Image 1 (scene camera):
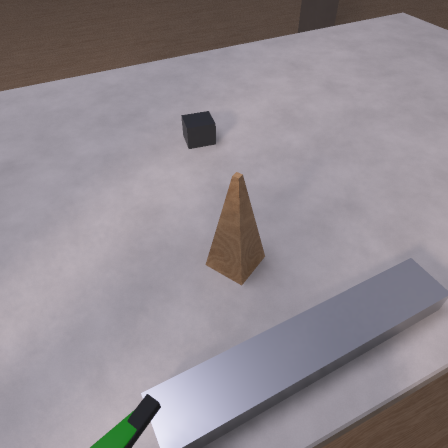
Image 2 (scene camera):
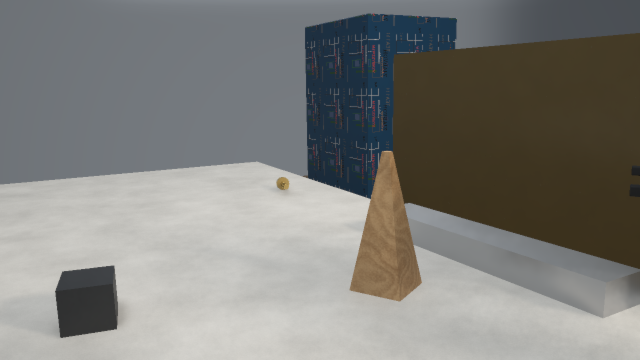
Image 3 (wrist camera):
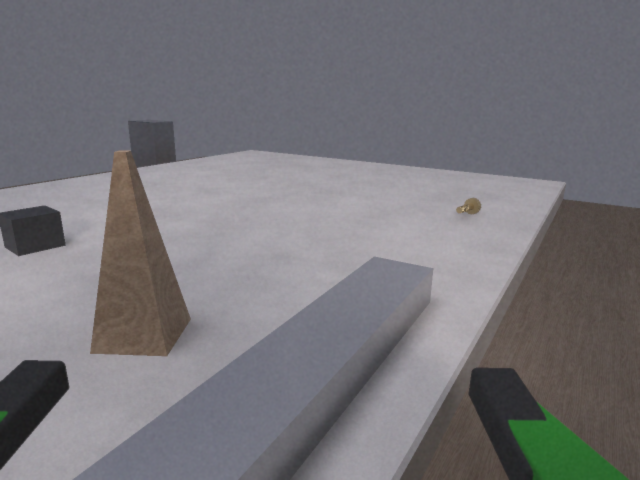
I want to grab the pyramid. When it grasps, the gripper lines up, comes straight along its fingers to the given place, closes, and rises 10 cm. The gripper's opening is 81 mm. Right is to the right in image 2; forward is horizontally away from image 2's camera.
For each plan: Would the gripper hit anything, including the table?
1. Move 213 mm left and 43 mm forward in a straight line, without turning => Yes.
